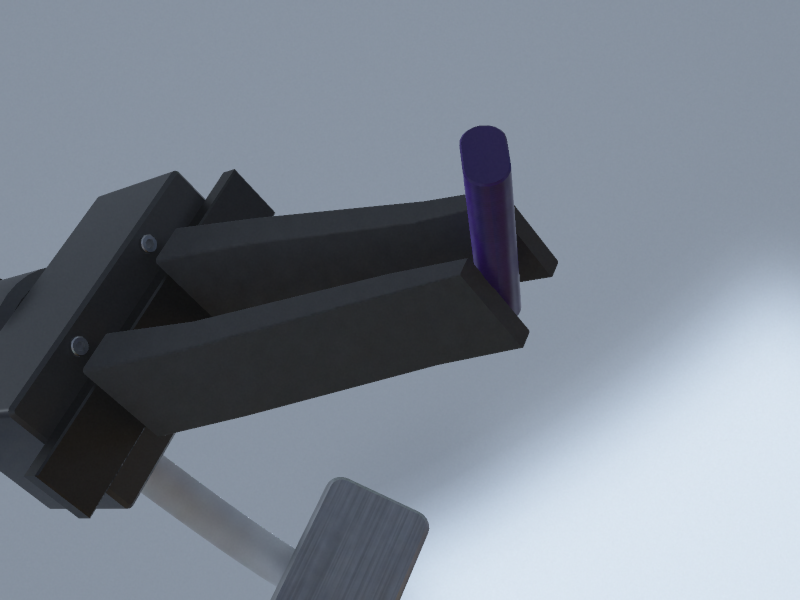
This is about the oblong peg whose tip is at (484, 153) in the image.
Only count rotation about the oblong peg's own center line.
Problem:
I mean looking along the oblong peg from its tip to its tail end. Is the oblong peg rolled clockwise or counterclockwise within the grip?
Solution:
Counterclockwise
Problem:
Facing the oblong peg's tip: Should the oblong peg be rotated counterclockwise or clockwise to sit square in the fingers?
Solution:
Clockwise
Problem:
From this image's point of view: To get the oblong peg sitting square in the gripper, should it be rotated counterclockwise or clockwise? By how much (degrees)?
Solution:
26° clockwise
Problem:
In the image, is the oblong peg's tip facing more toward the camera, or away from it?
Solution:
Toward
